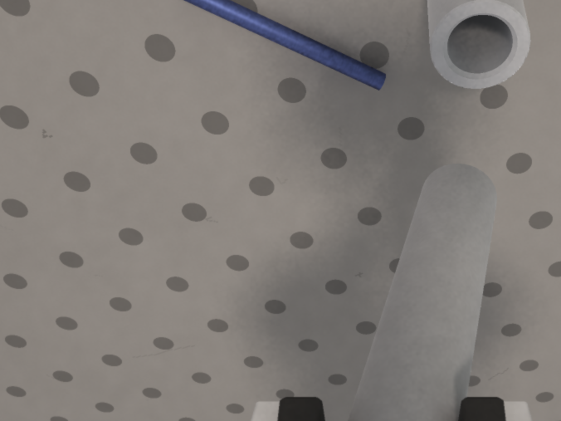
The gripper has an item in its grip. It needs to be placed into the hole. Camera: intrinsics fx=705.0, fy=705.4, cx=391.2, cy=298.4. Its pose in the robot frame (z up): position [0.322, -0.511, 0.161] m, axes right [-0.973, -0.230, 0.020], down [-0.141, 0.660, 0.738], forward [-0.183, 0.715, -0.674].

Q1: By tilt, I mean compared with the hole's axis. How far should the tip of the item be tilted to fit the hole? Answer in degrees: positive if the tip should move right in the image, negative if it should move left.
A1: -9°

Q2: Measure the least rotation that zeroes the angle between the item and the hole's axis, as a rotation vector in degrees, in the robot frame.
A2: [-10, -14, 1]

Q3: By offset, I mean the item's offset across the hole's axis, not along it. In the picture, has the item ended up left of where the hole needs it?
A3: Yes

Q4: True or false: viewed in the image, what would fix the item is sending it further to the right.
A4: True

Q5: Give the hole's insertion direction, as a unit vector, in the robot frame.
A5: [0.00, -0.09, -1.00]

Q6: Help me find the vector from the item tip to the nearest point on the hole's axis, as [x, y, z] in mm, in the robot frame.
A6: [-6.2, -5.5, 0.5]

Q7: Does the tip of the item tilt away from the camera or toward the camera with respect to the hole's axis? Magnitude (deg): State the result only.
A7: away, 15°

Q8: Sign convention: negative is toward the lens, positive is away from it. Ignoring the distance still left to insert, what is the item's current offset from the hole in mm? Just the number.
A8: 3

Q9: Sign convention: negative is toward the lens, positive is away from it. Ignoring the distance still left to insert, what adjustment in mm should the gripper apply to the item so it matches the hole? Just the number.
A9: -3

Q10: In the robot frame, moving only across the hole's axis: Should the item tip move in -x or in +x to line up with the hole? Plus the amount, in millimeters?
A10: -x, 6 mm
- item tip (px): [459, 197]
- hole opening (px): [480, 47]
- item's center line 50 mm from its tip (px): [417, 373]
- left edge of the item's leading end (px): [422, 199]
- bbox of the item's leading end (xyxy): [421, 163, 496, 229]
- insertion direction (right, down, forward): [0.00, -0.79, 0.61]
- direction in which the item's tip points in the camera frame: [0.19, -0.62, 0.76]
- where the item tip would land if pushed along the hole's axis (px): [447, 62]
